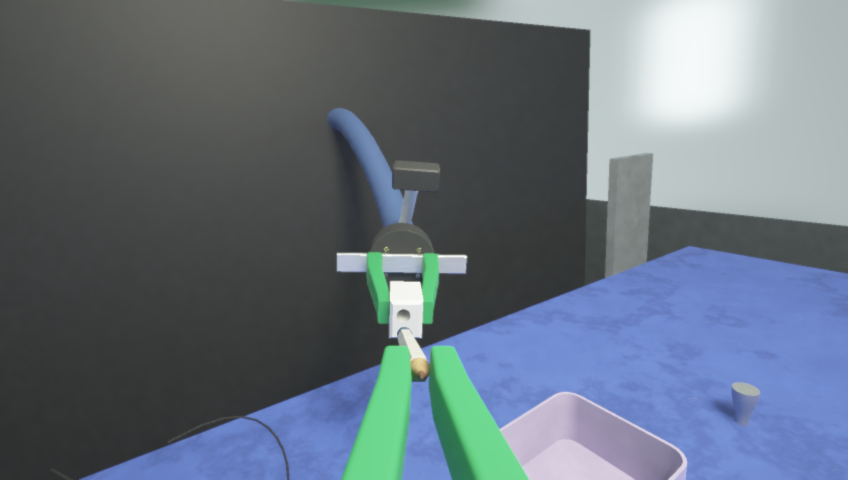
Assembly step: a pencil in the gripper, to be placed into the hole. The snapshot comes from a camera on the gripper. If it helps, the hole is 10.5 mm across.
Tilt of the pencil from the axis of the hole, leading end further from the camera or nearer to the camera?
further
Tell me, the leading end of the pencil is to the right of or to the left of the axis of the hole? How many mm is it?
left, 0.3 mm
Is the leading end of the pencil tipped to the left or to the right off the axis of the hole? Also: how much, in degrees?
left, 2°
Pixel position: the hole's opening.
[403, 315]
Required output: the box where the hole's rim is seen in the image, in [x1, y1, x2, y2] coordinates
[396, 309, 410, 322]
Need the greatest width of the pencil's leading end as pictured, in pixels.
12 px
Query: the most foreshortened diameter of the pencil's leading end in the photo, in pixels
12 px
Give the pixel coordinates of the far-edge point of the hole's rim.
[403, 322]
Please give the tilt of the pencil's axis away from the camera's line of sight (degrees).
6°
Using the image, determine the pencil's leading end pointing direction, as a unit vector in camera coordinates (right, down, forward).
[-0.09, 0.13, 0.99]
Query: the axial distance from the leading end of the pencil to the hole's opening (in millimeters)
28.0 mm
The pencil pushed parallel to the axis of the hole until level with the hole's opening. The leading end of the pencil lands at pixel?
[403, 315]
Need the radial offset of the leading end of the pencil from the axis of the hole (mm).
0.3 mm
